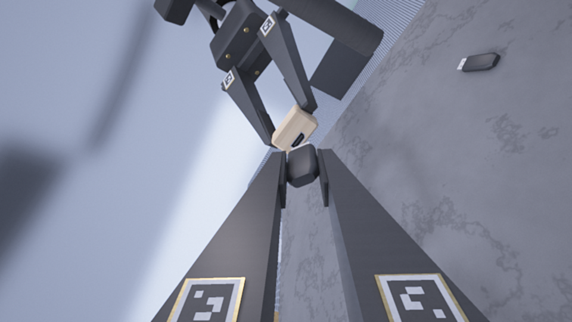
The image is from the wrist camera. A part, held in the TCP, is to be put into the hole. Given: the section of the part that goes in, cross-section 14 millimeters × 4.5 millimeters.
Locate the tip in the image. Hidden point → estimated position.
(301, 147)
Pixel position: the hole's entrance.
(298, 140)
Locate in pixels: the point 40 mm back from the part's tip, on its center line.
(302, 174)
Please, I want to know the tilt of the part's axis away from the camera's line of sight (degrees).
23.1°
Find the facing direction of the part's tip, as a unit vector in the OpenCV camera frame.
[0.04, -0.42, 0.91]
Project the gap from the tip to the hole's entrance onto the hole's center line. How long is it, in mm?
27.4 mm
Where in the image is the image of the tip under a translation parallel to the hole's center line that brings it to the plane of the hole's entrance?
(300, 135)
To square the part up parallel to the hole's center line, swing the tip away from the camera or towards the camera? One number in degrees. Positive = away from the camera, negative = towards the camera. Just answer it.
1.2
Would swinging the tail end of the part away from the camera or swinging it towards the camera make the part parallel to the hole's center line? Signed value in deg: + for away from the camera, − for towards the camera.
-1.2
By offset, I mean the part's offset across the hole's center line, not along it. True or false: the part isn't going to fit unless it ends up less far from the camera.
False
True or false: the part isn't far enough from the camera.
True
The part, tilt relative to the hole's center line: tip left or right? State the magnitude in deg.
Right, 1.0°
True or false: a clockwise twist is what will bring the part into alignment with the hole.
False
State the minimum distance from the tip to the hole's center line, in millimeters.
5.1 mm
